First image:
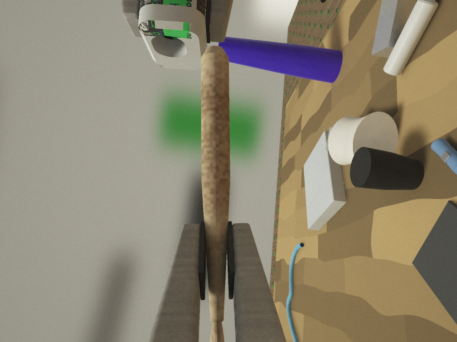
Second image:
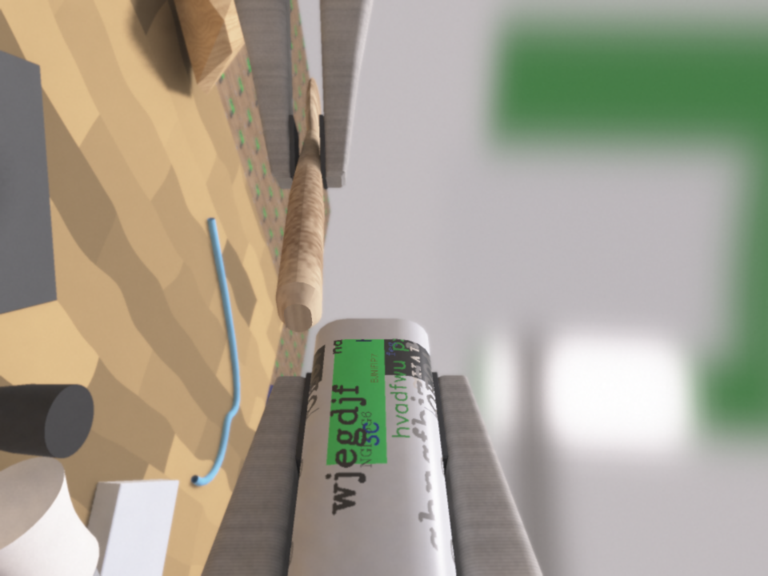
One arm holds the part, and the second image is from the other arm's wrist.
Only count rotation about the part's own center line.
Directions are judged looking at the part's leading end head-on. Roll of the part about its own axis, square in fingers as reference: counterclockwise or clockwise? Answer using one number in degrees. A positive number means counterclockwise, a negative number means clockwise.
0

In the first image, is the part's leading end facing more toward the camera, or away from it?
away
